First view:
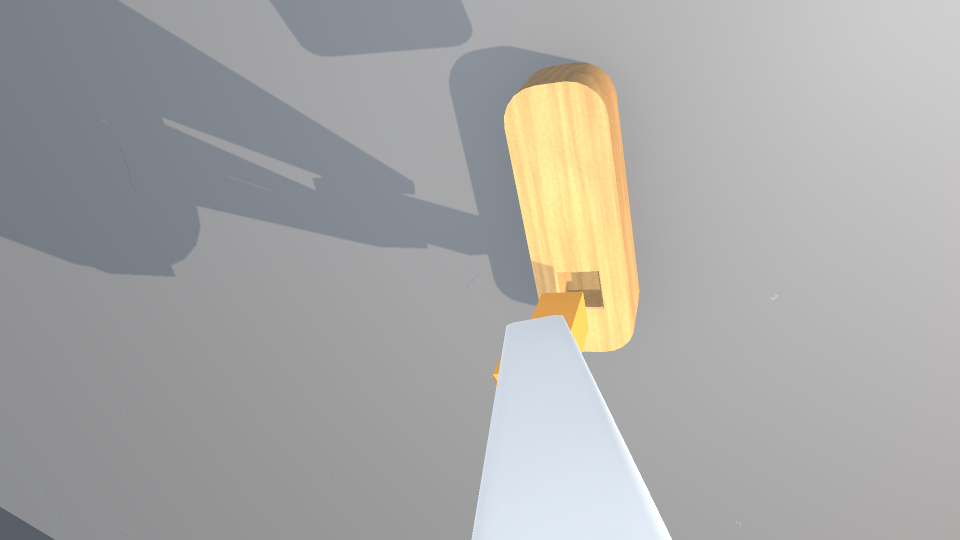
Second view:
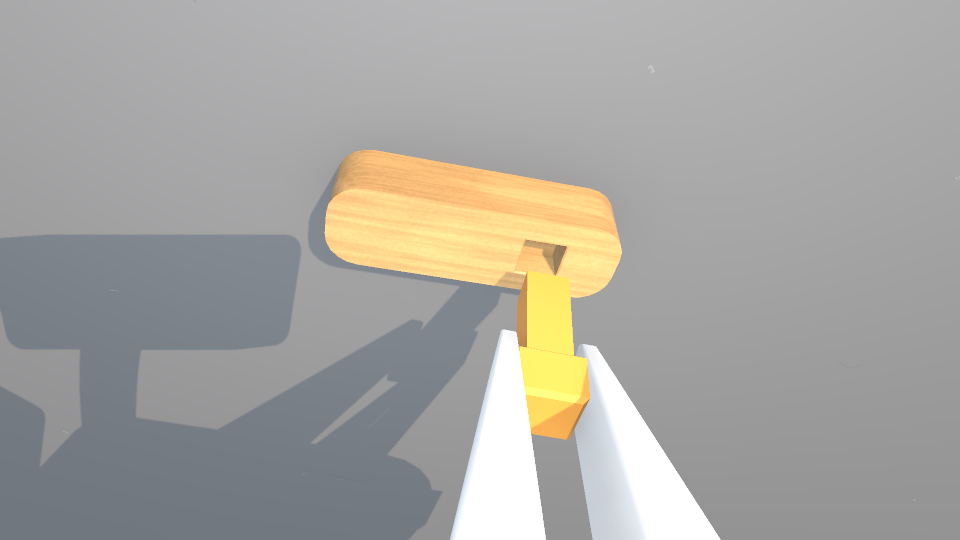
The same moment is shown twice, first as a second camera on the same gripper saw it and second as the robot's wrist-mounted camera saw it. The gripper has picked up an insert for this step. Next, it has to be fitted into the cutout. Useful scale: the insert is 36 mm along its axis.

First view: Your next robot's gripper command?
Swing the insert's tail end 3° farther from the camera, pivoting on its leading end. Move the insert 1.8 mm right and 1.3 mm closer to the camera. Then slide it straight in.
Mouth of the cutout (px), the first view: (579, 290)
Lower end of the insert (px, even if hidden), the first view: (565, 309)
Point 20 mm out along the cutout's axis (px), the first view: (564, 340)
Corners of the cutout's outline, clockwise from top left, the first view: (556, 273), (597, 272), (602, 307), (562, 308)
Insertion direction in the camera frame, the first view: [0.28, -0.50, 0.82]
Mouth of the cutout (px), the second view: (540, 259)
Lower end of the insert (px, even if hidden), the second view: (542, 287)
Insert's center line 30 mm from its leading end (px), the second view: (544, 391)
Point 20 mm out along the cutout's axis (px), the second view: (547, 322)
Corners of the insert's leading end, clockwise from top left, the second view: (529, 271), (565, 277), (555, 303), (520, 297)
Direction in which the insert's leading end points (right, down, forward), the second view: [0.06, -0.65, 0.76]
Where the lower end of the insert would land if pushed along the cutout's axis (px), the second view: (540, 266)
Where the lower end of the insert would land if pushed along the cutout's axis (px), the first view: (570, 292)
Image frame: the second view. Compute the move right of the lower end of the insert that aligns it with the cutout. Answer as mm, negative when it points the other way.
+0.2
